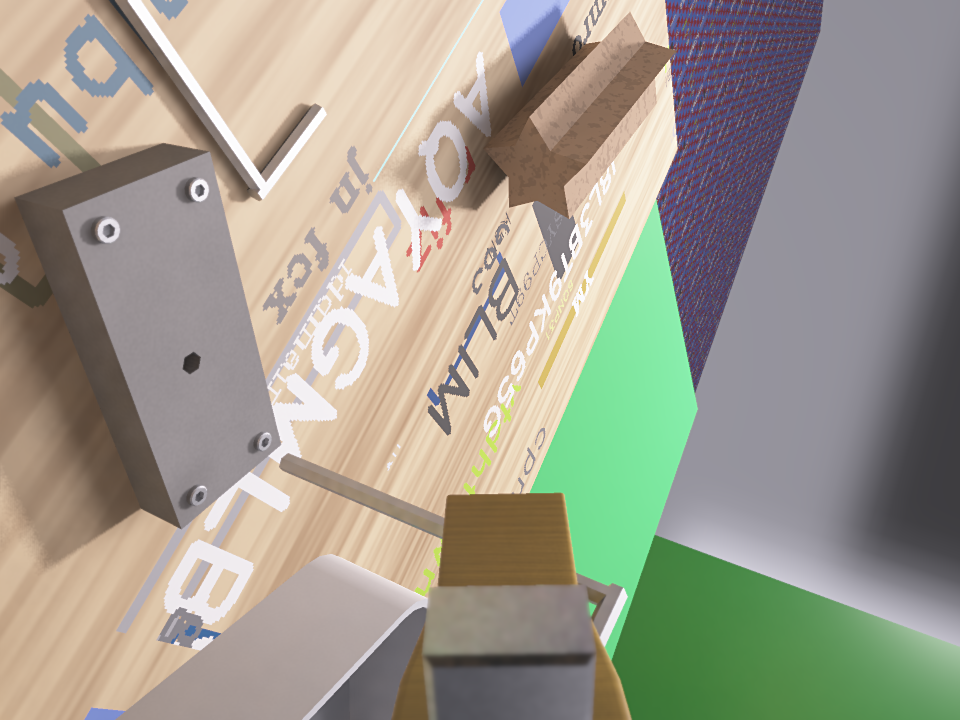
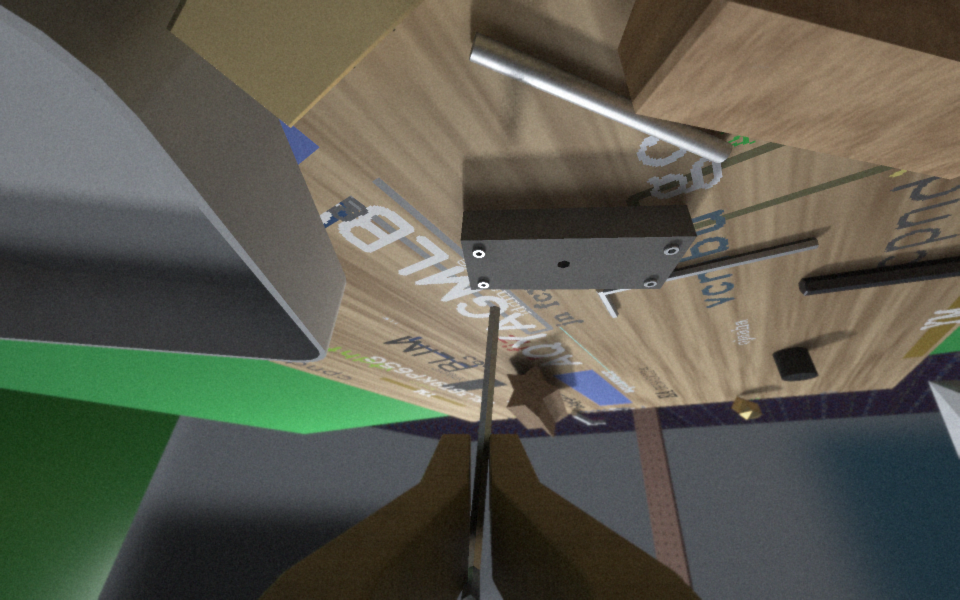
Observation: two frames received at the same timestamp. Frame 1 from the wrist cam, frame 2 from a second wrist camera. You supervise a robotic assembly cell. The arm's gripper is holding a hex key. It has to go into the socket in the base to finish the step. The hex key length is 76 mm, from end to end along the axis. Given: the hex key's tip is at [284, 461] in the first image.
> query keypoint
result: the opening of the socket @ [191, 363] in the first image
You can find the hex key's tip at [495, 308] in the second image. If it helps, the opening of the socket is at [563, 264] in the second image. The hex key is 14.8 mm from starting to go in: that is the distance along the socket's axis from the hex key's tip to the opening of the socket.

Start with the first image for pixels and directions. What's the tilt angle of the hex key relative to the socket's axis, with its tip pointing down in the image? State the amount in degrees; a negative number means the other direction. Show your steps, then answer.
Tip at [284, 461]
50 mm back along its center line: [492, 549]
If it were straight, that would be at [488, 546]
The difference has a component of 2.0 px down in the image
At about 5.5 px/mm, that's 2.0 / 5.5 = 0.4 mm
Its tail end leans asin(0.4 / 50) = 0° that way
Answer: 0
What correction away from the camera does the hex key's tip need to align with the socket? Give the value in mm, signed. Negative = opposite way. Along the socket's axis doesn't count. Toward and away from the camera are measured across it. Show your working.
The first image: tip at [284, 461], socket at [191, 363]
The second image: tip at [495, 308], socket at [563, 264]
Let g be the gap along the axis, d the offset away from the first image's camera, and s the offset downward in the first image
s ≈ 11.7 mm
In the first image it looks 25.0 mm out along the axis: 0.7 g + 0.71 d - 0.04 s = 25.0
In the second image it looks -24.1 mm across the axis (right is positive): -0.86 d - 0.5 s = -24.1
Solving: g = 14.9 mm, d = 21.2 mm
Answer: -21.2
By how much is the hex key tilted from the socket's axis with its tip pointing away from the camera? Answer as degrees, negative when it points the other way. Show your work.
If it were straight, the hex key would be seen about 53° from end-on
It's seen about 57° from end-on
Its tail end leans 57 - 53 = 4° away from the camera, so its tip points toward the camera
Answer: -4
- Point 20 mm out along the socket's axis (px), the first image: [265, 390]
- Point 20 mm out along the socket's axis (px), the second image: [568, 315]
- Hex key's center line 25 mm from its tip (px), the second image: [489, 379]
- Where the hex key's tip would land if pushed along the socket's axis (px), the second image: [496, 272]
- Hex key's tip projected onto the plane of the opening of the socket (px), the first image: [234, 440]
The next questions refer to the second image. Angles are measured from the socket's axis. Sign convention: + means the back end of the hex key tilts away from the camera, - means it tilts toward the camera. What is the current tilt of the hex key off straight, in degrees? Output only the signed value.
+2
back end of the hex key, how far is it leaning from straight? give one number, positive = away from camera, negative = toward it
+2°
